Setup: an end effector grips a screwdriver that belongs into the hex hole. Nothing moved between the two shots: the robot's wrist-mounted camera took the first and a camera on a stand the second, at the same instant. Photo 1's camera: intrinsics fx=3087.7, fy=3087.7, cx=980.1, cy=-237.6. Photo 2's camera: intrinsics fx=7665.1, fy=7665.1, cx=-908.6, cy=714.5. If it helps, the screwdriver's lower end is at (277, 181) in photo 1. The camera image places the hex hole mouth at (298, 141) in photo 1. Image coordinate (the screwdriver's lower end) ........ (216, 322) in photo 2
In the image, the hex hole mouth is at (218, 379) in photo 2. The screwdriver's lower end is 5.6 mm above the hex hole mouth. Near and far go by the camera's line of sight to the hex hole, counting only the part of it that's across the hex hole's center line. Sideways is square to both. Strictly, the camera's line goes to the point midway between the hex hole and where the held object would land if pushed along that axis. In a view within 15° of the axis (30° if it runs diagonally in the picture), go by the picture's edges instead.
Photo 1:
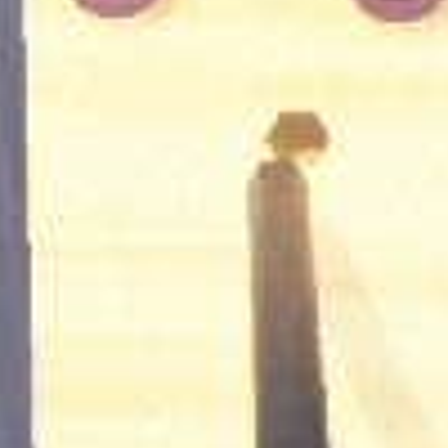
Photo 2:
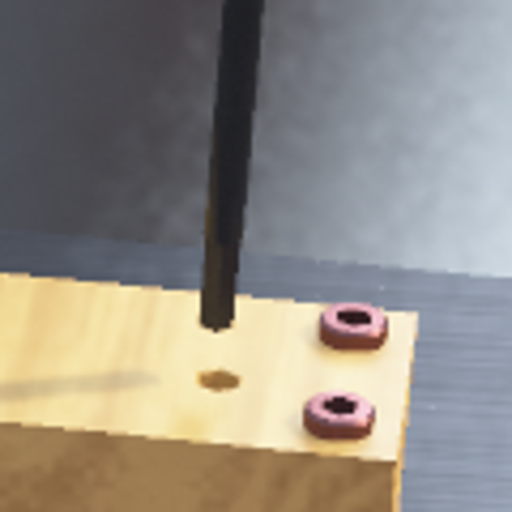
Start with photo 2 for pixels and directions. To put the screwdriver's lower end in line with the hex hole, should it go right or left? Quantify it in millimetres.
0.6 mm right

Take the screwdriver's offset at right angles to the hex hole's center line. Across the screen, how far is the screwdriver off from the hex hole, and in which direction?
0.6 mm to the left

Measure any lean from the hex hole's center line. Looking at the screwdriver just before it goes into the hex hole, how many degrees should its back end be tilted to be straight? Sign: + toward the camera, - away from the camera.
-10°

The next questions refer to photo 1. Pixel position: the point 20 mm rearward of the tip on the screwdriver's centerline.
(283, 300)

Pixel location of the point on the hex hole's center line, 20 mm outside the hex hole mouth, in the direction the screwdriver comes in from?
(245, 257)

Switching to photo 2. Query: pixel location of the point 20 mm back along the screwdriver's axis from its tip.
(231, 143)

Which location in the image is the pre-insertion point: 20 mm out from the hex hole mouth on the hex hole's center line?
(234, 182)

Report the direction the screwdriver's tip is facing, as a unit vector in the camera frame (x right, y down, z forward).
[0.03, 0.75, 0.66]

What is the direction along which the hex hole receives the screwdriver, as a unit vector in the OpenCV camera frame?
[0.00, 0.85, 0.52]

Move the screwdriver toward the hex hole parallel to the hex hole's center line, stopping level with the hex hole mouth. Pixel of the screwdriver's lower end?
(211, 376)

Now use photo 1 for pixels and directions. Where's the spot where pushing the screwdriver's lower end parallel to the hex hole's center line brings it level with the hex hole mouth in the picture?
(290, 151)

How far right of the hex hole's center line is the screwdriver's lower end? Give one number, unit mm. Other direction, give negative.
-0.2

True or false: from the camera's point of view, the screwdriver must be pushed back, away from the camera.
False

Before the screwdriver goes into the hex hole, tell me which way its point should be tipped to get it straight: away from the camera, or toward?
Toward
